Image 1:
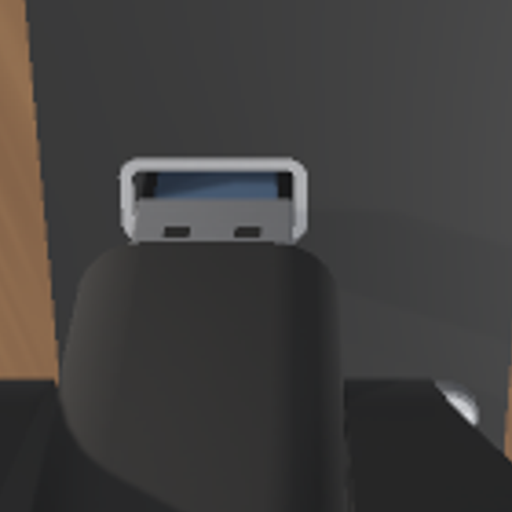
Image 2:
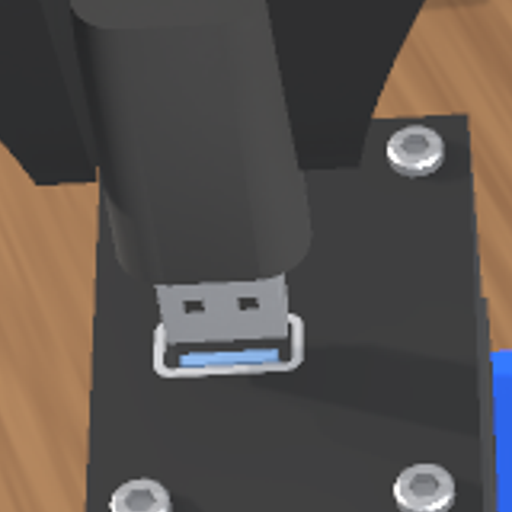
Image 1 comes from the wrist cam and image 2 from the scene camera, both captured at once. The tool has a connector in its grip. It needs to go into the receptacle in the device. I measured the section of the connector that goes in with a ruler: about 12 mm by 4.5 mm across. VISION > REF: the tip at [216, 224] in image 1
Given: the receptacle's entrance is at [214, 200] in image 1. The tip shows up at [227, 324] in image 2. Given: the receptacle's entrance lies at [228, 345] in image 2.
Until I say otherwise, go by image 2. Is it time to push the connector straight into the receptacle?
Yes. It's lined up and straight, so push it straight in.
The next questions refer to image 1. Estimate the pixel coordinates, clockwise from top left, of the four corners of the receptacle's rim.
[131, 170], [294, 170], [294, 230], [135, 230]
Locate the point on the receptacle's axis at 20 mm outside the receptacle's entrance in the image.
[202, 330]
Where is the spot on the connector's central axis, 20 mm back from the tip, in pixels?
[204, 360]
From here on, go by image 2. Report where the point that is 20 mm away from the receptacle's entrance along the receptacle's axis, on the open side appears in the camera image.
[206, 212]
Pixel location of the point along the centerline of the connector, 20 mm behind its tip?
[205, 189]
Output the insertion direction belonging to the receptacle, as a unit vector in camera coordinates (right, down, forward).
[0.07, 0.60, 0.80]
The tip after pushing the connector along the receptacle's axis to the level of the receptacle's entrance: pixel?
[231, 346]
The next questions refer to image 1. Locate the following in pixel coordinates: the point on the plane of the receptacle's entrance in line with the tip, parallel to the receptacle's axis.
[218, 203]
